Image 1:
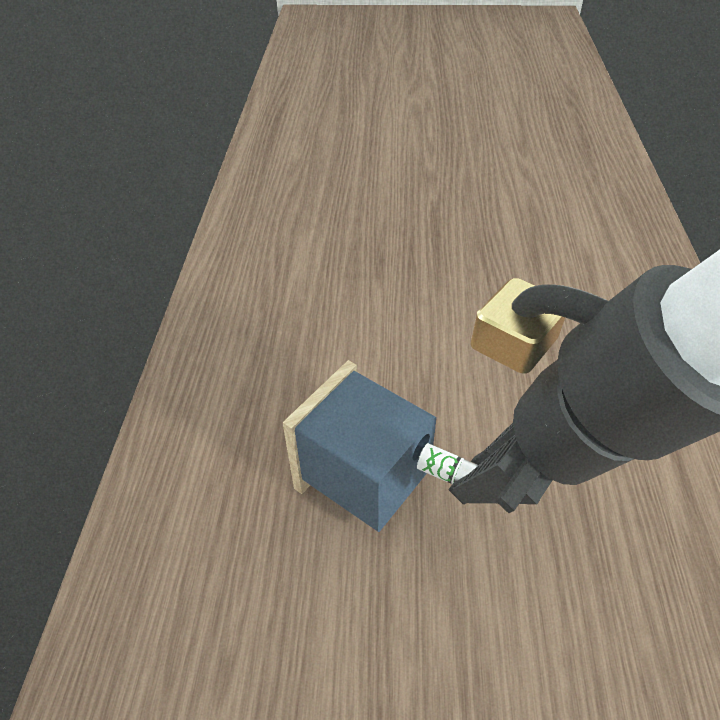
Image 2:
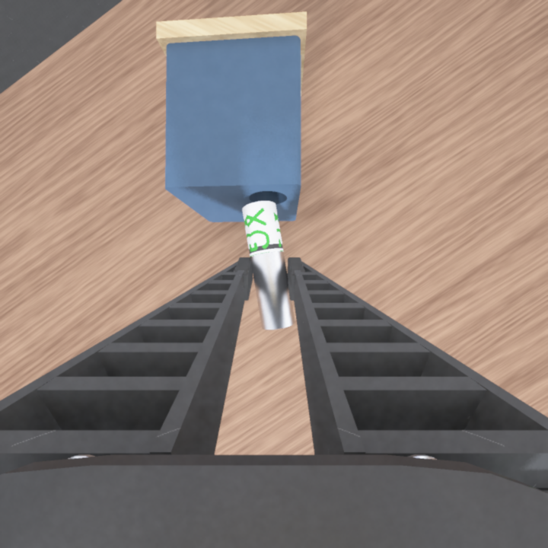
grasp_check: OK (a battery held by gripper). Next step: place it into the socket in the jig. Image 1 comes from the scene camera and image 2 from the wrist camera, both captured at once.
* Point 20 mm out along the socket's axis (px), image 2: (268, 235)
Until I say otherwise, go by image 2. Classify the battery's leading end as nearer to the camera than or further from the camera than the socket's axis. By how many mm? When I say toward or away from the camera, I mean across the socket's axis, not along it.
Further, 1 mm
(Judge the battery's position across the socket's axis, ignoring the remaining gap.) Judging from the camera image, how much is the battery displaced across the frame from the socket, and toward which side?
5 mm toward the left
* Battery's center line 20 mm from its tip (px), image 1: (450, 468)
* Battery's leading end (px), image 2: (258, 206)
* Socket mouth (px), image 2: (268, 198)
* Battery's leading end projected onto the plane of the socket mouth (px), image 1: (417, 452)
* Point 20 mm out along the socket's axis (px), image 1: (446, 462)
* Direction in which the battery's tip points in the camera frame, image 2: [-0.16, -0.99, 0.01]
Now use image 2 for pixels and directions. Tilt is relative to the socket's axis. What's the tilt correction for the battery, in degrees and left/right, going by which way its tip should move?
9° right
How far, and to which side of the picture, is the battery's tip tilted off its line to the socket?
9° to the left
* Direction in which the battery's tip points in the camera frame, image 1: [-0.88, -0.35, 0.32]
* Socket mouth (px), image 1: (421, 447)
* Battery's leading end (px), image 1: (422, 455)
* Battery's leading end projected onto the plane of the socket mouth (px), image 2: (258, 199)
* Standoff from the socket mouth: 4 mm
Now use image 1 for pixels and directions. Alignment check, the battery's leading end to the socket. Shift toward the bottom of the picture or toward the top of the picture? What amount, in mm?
Up, 5 mm
